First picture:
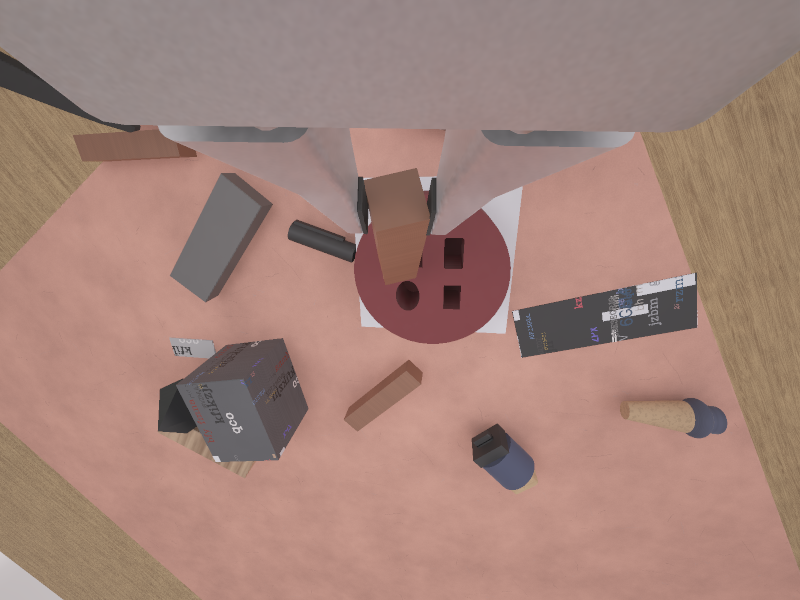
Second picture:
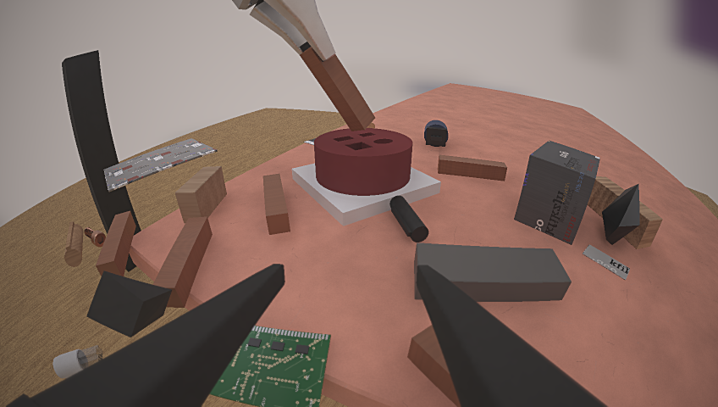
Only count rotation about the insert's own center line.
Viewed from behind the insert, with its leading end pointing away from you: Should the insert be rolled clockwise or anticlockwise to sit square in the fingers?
clockwise
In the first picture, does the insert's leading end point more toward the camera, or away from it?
away
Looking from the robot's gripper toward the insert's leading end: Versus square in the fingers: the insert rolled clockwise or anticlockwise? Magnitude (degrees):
anticlockwise, 15 degrees
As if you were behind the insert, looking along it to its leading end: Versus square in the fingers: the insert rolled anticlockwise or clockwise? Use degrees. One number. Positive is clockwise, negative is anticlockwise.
-15
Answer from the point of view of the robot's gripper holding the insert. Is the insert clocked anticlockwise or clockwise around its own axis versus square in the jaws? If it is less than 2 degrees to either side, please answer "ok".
anticlockwise
